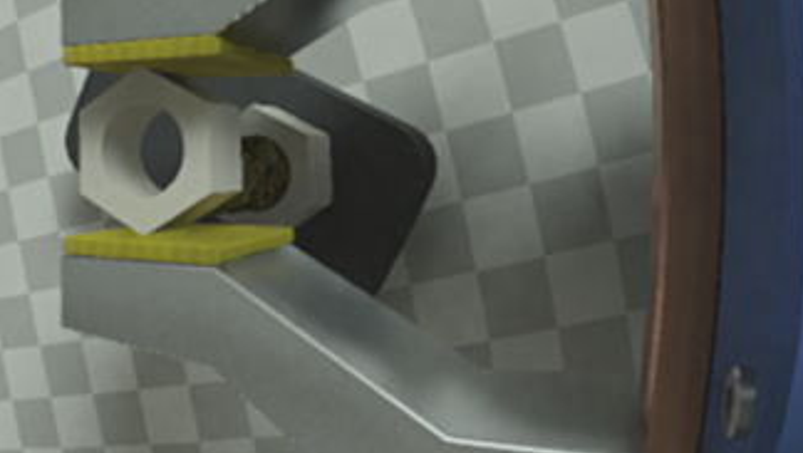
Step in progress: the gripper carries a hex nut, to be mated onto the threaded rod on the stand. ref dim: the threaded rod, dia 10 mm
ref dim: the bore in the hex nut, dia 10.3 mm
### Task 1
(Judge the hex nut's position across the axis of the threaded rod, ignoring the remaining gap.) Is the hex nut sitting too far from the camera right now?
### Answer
Yes
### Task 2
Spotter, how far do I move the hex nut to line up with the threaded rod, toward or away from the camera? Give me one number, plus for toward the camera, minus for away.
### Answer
+1.1 mm
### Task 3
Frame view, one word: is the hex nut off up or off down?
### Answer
up
